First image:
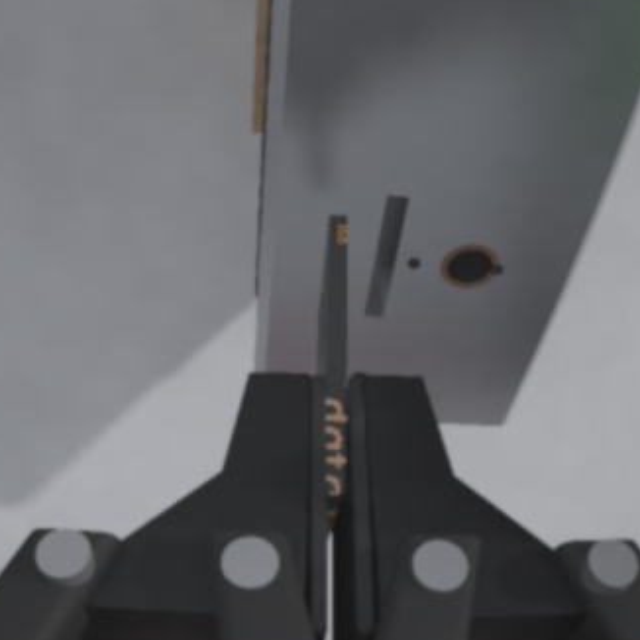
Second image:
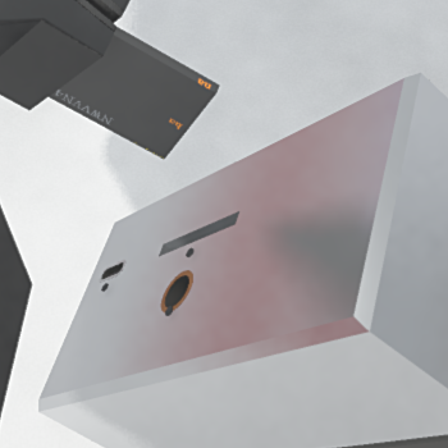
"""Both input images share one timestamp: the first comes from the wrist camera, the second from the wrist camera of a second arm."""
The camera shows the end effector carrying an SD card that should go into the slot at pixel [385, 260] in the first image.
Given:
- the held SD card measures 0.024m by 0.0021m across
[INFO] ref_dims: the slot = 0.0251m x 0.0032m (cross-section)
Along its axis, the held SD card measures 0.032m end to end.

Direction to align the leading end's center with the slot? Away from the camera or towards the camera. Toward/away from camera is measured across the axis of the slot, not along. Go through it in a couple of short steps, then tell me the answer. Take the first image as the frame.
The first image: leading end at [331, 269], slot at [385, 260]
The second image: leading end at [190, 124], slot at [197, 234]
Let g be the gap along the axis, d the offset away from the first image's camera, and s the offset to the right in the first image
s ≈ -7.4 mm
In the first image it looks 0.4 mm out along the axis: 0.69 g + 0.72 d + 0.03 s = 0.4
In the second image it looks -16.0 mm across the axis (down is positive): 0.71 d + 0.71 s = -16.0
Solving: g = 16.7 mm, d = -15.1 mm
Final answer: away

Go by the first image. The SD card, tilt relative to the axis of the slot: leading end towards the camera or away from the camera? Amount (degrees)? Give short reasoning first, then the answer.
If it were straight, the SD card would be seen about 44° from end-on
It's seen about 59° from end-on
Its rear end leans 59 - 44 = 15° away from the camera, so its leading end points towards the camera
Final answer: towards, 15°

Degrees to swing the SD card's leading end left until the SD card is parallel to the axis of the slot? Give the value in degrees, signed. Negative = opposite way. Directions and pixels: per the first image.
4
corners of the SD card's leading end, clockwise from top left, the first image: [328, 213], [347, 214], [333, 314], [318, 314]
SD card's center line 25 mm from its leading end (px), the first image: [327, 462]
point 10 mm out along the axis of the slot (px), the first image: [390, 308]
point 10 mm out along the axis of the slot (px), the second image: [159, 207]
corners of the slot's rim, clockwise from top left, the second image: [163, 244], [240, 210], [235, 224], [158, 256]
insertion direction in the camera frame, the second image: [0.72, 0.56, 0.41]
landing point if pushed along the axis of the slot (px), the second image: [254, 174]
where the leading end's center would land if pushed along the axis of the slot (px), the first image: [327, 185]

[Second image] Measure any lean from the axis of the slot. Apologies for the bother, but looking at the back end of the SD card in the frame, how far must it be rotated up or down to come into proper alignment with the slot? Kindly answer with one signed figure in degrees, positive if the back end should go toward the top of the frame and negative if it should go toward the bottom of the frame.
+8°

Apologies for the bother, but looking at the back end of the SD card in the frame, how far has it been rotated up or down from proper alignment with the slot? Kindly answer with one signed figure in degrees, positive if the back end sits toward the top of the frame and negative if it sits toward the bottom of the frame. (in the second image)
-8°
